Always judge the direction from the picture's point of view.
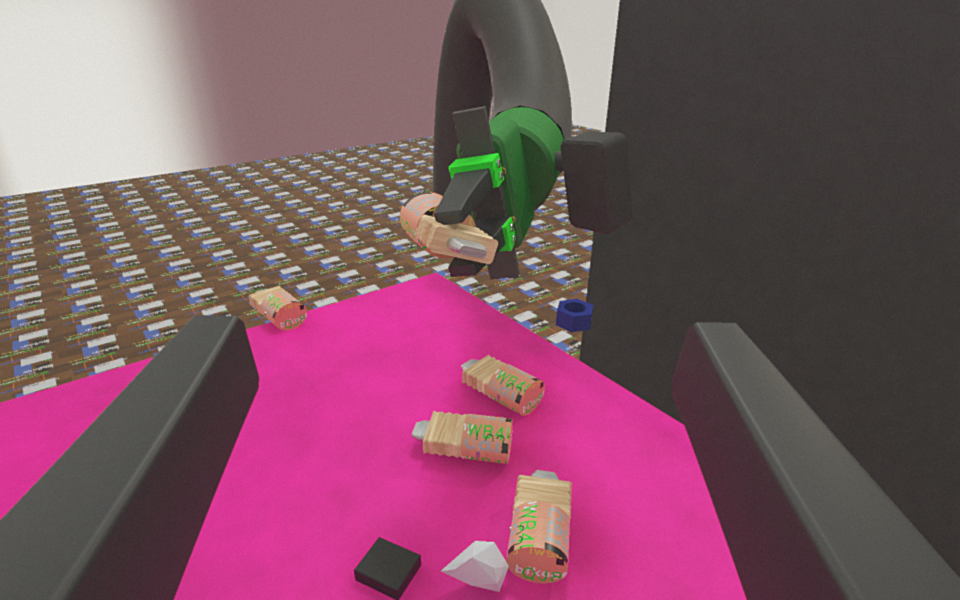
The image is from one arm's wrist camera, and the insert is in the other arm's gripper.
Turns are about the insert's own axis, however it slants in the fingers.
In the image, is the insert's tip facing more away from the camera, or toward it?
Toward
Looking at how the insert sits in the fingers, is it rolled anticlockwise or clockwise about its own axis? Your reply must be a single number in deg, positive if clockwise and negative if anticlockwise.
+32
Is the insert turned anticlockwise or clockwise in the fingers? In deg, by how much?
Clockwise, 32°
